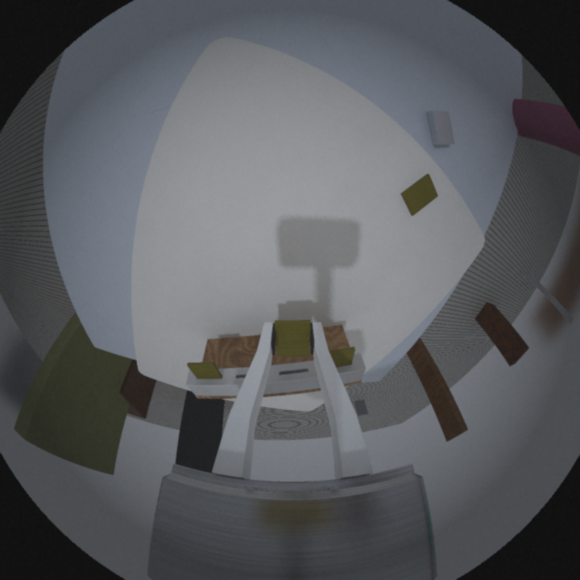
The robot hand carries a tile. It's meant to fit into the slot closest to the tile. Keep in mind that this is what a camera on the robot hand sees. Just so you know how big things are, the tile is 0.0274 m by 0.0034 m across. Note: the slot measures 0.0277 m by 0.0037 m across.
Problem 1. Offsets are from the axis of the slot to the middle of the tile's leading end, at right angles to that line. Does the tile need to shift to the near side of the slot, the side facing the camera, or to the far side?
near
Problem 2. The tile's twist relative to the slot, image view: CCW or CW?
CW
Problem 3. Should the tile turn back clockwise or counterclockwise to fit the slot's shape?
counterclockwise
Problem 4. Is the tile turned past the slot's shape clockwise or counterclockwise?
clockwise
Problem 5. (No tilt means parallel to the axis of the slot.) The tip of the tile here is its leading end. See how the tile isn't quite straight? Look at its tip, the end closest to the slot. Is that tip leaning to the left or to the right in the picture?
Left
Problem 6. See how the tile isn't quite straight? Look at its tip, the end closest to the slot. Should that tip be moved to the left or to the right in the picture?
Right
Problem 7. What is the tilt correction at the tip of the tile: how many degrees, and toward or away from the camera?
4° away from the camera
